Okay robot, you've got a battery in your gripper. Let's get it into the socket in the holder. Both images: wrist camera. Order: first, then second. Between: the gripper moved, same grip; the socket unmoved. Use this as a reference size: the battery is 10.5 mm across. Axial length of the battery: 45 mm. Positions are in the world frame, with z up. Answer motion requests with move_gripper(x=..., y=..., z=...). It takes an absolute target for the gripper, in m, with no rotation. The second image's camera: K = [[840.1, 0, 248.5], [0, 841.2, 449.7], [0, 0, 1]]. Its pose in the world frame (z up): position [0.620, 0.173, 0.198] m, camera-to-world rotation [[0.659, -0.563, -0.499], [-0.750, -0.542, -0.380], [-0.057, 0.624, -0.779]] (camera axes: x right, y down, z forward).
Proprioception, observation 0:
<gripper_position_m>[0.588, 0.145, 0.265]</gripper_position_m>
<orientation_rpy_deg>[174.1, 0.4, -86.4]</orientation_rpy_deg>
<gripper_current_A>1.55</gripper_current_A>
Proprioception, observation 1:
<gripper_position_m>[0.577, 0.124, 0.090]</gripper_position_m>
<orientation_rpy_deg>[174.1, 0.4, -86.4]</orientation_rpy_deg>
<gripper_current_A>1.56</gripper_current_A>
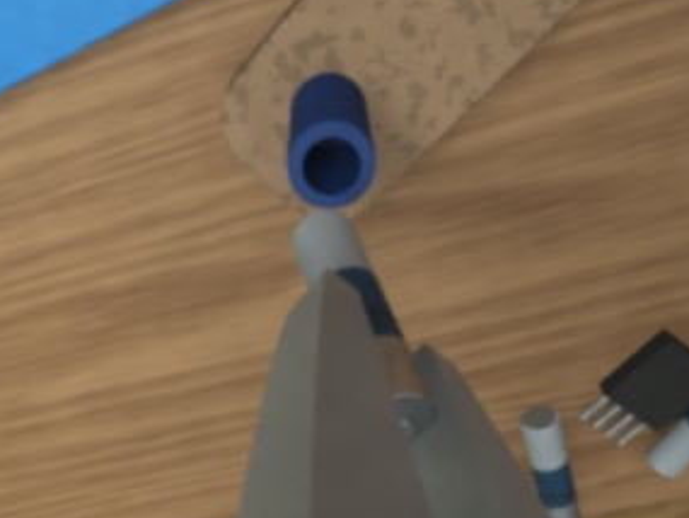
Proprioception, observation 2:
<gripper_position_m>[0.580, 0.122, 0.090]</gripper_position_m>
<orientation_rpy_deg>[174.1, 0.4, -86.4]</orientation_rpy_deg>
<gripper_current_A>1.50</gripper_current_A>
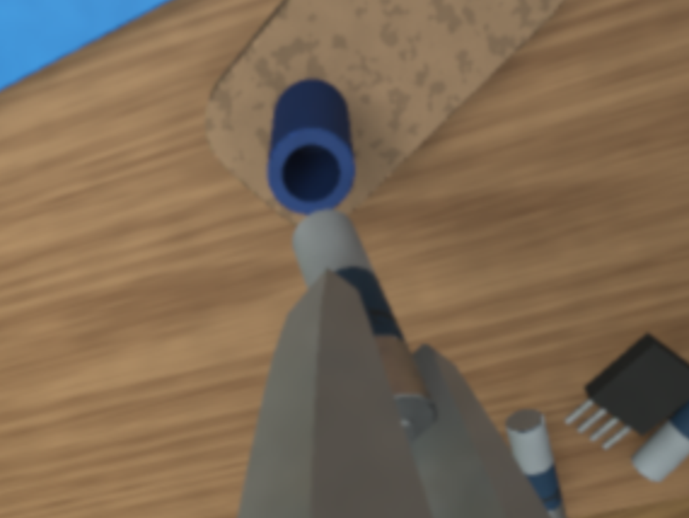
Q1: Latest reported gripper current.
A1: 1.50 A
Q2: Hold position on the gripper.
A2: move_gripper(x=0.580, y=0.122, z=0.090)
